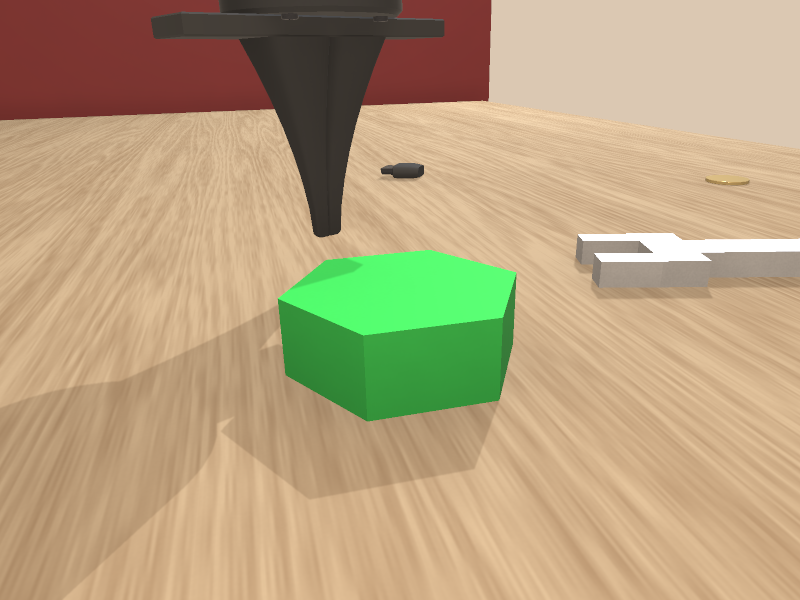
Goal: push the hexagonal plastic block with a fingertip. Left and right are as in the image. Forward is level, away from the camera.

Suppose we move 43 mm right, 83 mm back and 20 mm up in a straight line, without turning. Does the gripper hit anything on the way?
No.
